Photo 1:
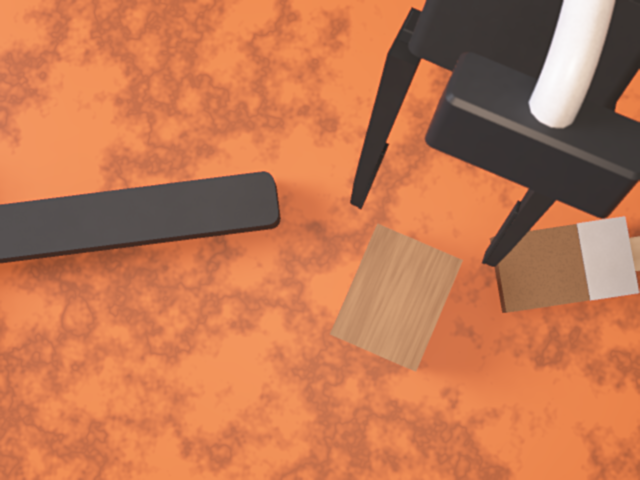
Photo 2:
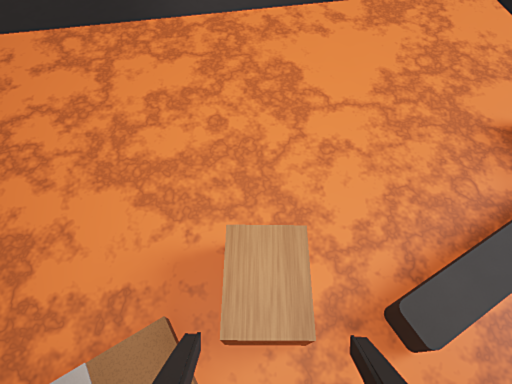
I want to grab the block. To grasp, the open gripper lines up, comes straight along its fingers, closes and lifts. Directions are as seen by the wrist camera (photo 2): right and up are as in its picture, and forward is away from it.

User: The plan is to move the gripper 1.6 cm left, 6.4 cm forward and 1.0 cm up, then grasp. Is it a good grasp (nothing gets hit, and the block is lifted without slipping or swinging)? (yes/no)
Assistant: no
